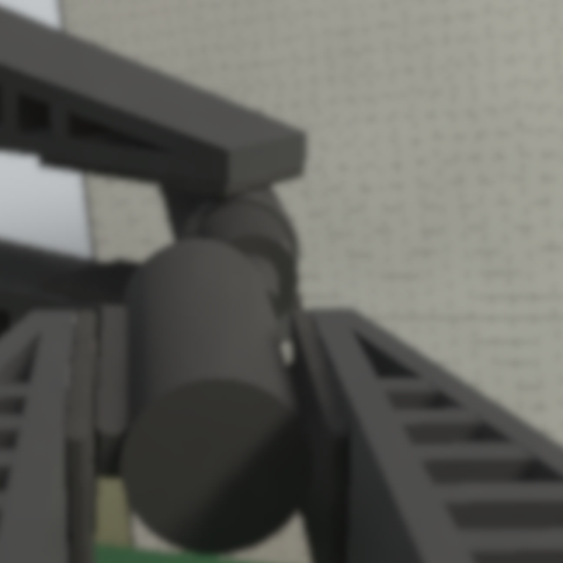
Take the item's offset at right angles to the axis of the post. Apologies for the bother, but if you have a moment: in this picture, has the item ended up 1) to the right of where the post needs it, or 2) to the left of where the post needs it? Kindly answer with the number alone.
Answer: 2

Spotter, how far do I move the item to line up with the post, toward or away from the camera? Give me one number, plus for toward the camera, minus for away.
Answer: -2.3 mm

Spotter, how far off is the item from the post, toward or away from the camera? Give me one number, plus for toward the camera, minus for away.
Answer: +2.3 mm

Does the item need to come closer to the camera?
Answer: No.

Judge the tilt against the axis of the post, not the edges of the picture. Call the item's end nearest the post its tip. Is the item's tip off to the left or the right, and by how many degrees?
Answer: The right, 2.3°

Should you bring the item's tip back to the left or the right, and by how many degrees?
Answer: The left, 2.3°
